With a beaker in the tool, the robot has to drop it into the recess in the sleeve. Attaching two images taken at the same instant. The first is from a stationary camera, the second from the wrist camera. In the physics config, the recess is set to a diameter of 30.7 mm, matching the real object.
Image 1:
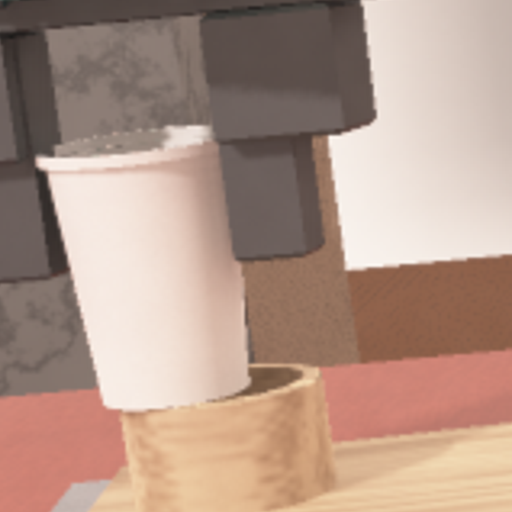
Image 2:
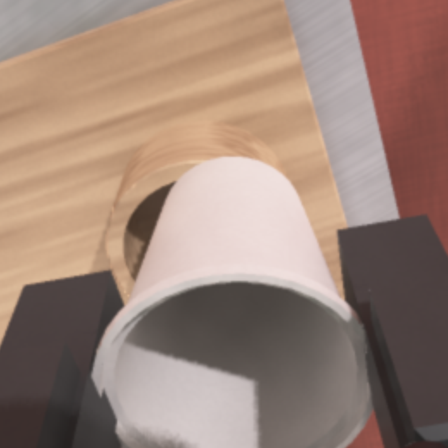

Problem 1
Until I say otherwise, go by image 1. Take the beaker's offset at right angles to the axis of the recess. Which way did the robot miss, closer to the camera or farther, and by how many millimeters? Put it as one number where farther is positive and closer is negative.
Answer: -3 mm

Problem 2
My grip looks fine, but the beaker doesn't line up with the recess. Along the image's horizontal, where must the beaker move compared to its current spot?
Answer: To the right of it.

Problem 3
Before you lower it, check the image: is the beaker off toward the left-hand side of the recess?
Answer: Yes

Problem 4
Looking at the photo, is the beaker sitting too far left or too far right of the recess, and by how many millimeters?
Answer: Too far left, 8 mm
